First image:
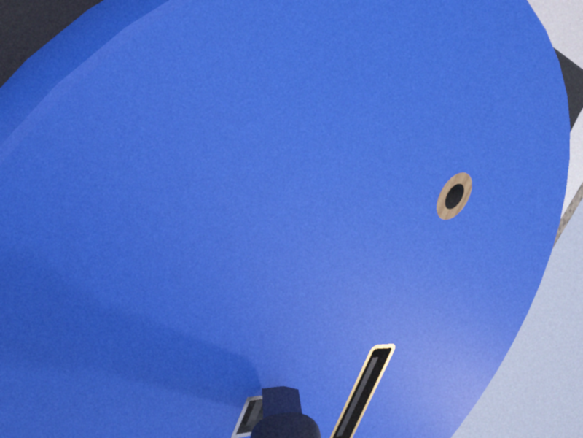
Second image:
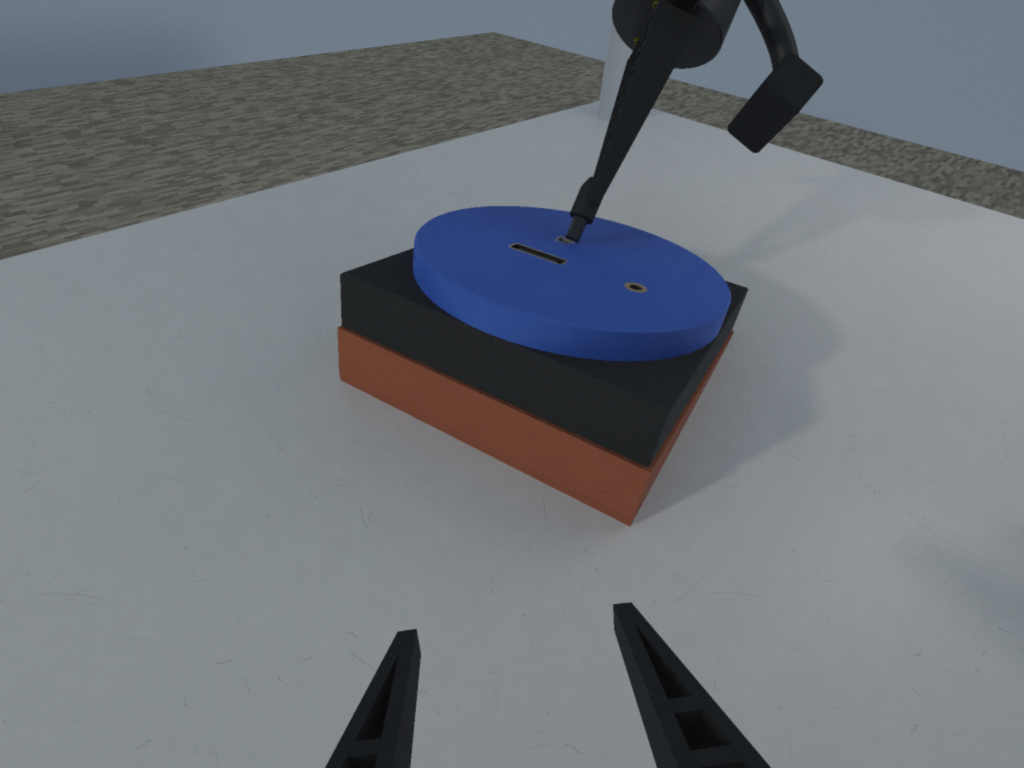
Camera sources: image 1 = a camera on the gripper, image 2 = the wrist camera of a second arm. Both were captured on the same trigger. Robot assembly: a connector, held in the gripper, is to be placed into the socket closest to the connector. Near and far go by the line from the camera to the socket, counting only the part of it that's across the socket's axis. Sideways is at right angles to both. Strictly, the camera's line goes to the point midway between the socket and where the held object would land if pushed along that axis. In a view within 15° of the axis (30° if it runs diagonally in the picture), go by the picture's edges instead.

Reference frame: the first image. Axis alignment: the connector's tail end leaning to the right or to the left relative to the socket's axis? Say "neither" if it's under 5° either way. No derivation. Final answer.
left
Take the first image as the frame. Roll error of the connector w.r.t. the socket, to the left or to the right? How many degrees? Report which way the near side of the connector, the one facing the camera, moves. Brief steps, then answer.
Across its tip, its midline runs from x=263, y=404 to x=299, y=400
Matched to the socket, that would run from x=264, y=397 to x=298, y=407
So it's rolled about 26° to the left
Final answer: left, 26°
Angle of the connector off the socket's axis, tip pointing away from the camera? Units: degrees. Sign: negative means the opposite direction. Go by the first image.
27
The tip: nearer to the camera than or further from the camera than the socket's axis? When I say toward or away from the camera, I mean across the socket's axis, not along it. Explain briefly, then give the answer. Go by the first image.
The first image: tip at x=281, y=402, socket at x=257, y=415
The second image: tip at x=572, y=239, socket at x=565, y=240
Let g be the gap along the axis, d the offset away from the first image's camera, and s the offset to the right in the first image
s ≈ 5.3 mm
In the first image it looks 1.4 mm out along the axis: 0.83 g + 0.56 d - 0.01 s = 1.4
In the second image it looks 3.7 mm across the axis (right is positive): -0.88 d + 0.47 s = 3.7
Solving: g = 2.7 mm, d = -1.4 mm
Final answer: nearer
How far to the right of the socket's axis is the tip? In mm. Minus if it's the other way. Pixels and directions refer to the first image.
5.3
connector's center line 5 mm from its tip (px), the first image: x=283, y=418
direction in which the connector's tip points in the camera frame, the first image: [-0.08, -0.30, 0.95]
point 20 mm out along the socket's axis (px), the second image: x=572, y=204
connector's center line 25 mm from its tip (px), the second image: x=590, y=196
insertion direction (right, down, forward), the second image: [-0.15, 0.82, 0.55]
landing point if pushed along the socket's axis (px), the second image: x=571, y=244
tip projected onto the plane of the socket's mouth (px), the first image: x=274, y=394
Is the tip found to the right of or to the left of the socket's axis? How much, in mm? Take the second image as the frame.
right, 3.8 mm
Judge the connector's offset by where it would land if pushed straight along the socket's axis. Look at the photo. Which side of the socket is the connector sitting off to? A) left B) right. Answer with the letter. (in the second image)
B
